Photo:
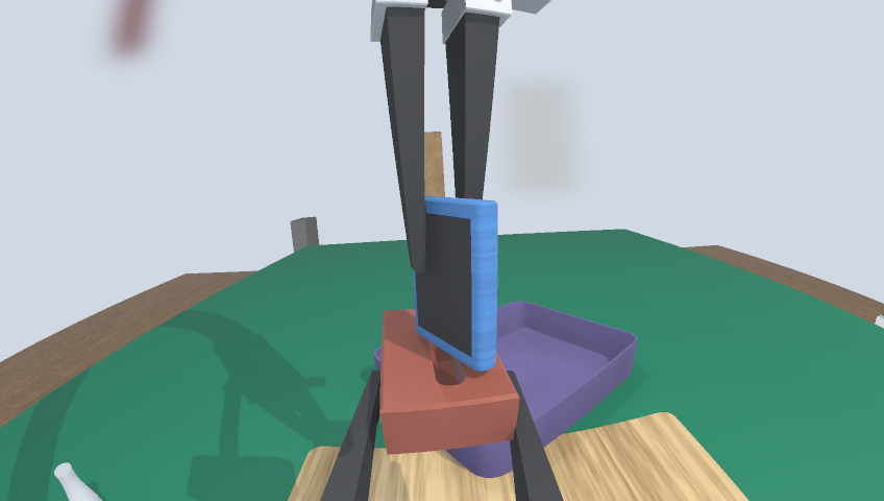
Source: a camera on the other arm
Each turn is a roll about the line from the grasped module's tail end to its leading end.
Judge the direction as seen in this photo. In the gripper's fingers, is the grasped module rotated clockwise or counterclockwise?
counterclockwise
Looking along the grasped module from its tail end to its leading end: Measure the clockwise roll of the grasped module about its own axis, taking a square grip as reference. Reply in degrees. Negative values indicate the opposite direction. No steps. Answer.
-21.9
